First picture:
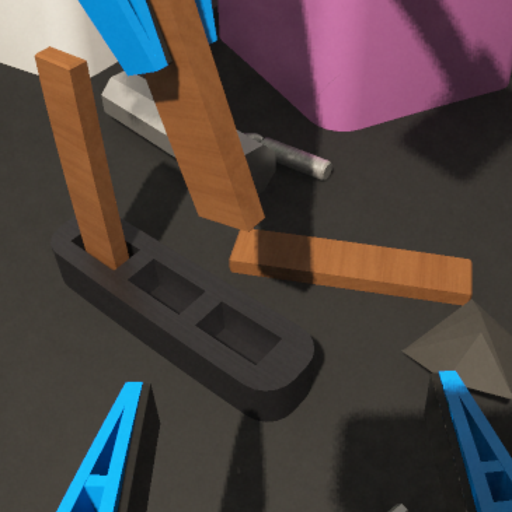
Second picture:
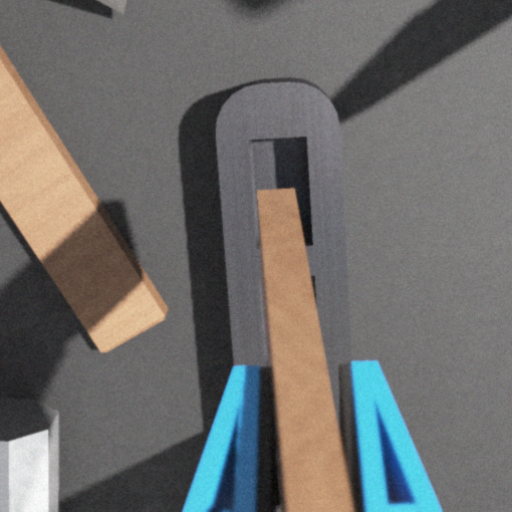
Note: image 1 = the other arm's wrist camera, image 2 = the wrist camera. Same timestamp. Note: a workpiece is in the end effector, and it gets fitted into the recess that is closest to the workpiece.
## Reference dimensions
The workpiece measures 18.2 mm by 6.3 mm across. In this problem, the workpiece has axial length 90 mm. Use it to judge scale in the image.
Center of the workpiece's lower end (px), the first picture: [231, 219]
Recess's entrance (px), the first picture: [238, 332]
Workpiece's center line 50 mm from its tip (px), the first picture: [167, 38]
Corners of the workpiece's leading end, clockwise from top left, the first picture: [204, 217], [216, 207], [261, 221], [248, 232]
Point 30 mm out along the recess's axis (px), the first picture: [232, 264]
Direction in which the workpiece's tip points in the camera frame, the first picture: [0.23, 0.74, 0.64]
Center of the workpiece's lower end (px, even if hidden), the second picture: [277, 235]
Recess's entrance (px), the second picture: [281, 193]
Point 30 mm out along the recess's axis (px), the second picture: [279, 221]
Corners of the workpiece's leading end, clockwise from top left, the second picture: [261, 192], [289, 191], [291, 275], [265, 277]
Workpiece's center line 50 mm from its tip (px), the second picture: [301, 422]
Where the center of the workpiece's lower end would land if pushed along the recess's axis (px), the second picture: [281, 187]
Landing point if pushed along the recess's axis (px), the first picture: [241, 334]
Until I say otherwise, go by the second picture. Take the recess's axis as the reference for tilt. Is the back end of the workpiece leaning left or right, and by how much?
Right, 4.3°
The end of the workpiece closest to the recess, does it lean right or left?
It leans left.
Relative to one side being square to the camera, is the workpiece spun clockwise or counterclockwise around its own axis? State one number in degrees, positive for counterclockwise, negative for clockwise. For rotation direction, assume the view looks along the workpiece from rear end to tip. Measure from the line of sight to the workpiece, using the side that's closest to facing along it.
-4.5
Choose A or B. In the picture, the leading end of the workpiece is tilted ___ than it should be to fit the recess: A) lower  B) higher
B
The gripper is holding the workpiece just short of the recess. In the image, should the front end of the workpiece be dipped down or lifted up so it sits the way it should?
down
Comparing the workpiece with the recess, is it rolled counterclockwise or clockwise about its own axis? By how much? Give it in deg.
Clockwise, 1.4°
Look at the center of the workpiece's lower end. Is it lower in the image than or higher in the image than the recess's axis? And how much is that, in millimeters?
Higher, 1.2 mm
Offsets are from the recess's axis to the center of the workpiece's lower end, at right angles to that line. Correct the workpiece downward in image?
Yes
